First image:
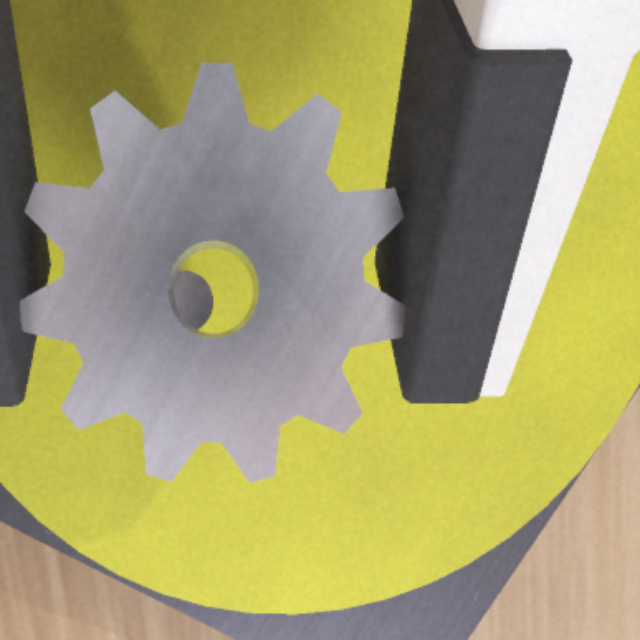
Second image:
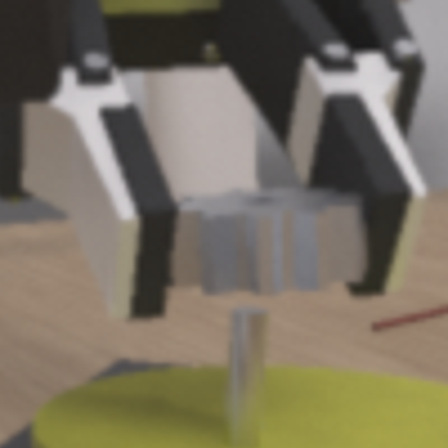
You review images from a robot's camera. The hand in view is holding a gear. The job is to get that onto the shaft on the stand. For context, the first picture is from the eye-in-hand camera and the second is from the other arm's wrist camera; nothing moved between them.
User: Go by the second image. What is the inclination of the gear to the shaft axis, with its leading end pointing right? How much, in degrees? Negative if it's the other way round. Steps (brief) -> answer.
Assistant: Leading end at [264, 276]
10 mm back along its center line: [262, 222]
If it were straight, that would be at [267, 222]
The difference has a component of 5.0 px left
At about 5.41 px/mm, that's 5.0 / 5.41 = 0.9 mm
Its back end leans asin(0.9 / 10) = 5° that way, so its leading end points right
So: 5

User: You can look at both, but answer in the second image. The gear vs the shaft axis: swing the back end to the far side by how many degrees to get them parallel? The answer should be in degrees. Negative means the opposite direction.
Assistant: 1

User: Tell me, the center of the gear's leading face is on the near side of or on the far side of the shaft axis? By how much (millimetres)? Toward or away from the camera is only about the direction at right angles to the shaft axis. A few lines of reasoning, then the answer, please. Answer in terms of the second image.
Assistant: Leading end at [264, 276], shaft at [250, 310]
Gap along the axis ≈ 6.3 mm
Pushed straight on, it lands at [262, 309]
Its miss has a component of 2.0 px to the far side
Scale that way ≈ 1.0 px/mm
Offset = 2.0 / 1.0 = 2.0 mm
So: Far side, 2.0 mm
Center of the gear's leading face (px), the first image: [213, 291]
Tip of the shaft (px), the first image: [184, 302]
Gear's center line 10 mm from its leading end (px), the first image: [213, 290]
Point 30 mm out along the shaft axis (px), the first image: [207, 304]
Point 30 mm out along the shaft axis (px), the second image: [259, 147]
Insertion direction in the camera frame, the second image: [-0.06, 0.95, 0.29]
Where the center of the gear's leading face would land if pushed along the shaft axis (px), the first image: [208, 291]

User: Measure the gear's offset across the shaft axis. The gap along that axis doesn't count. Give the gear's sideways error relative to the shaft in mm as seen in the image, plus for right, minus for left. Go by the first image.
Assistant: +2.8 mm

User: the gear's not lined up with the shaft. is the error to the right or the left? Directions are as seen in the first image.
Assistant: to the right
